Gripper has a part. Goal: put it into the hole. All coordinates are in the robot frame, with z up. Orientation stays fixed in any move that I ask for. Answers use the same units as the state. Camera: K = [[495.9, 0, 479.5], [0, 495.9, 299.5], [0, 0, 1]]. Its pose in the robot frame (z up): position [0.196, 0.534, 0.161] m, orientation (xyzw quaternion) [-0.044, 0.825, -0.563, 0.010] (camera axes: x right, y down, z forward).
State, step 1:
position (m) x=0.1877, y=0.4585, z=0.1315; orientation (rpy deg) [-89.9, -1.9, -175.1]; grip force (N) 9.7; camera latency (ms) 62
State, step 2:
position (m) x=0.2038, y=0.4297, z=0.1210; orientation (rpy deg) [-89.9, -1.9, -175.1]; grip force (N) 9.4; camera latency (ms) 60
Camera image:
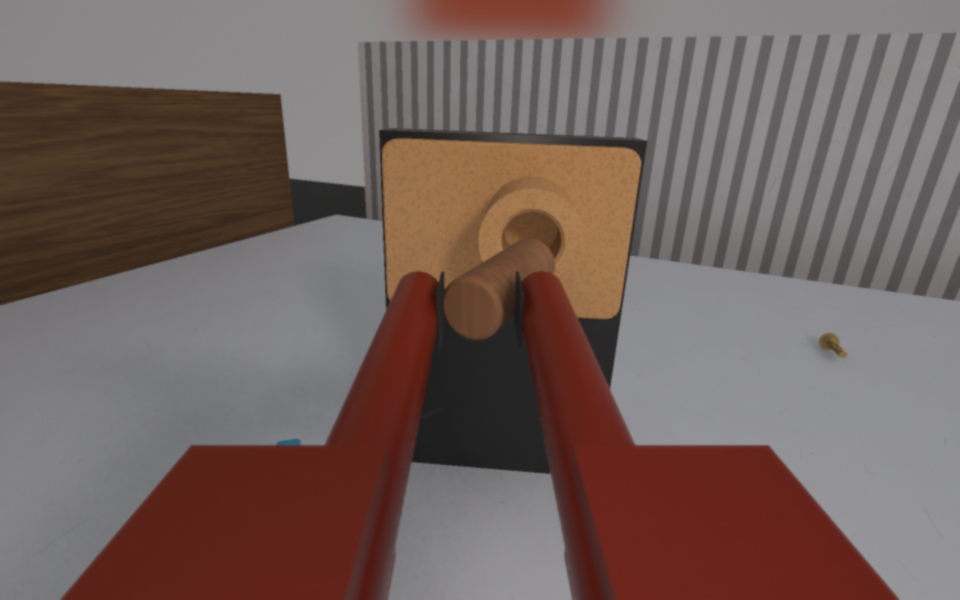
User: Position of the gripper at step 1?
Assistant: x=0.1877, y=0.4585, z=0.1315
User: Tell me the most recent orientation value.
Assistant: [-89.9, -1.9, -175.1]
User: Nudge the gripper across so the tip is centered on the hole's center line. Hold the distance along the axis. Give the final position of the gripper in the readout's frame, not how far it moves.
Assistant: x=0.2039, y=0.4297, z=0.1247
